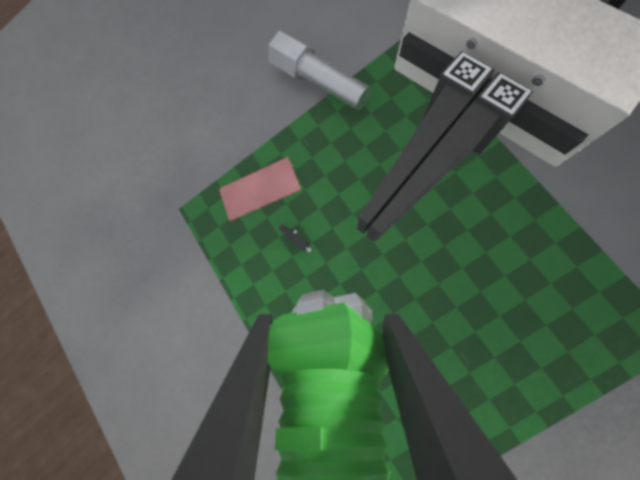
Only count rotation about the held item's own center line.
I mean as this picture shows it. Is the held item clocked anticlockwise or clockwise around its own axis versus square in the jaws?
anticlockwise
